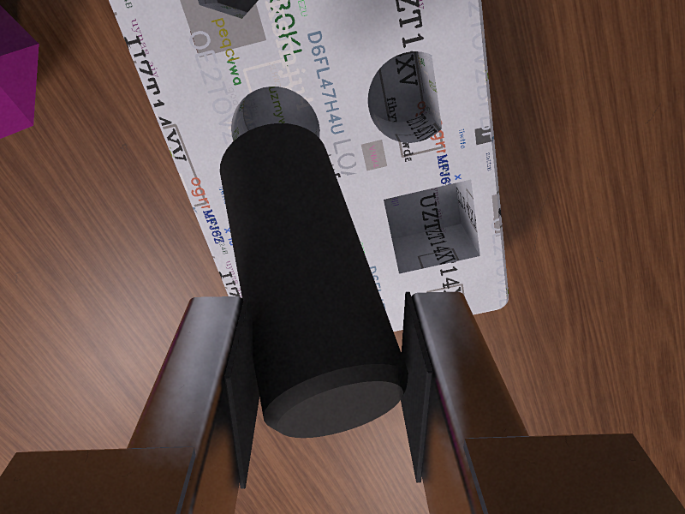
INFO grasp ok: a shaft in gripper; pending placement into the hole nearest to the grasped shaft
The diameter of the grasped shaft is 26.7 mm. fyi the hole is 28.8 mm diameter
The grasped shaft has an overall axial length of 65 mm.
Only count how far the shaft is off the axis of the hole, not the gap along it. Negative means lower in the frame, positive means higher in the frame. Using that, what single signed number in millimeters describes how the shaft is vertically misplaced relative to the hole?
+3 mm
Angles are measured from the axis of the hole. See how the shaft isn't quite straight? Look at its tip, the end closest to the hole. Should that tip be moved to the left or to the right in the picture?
Right
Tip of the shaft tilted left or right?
Left
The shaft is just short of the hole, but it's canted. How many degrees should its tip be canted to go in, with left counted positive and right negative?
-13°
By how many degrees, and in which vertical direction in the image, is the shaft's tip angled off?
25° up
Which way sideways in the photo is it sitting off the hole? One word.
right
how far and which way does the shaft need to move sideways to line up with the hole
3 mm left
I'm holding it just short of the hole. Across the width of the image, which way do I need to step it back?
To the left.
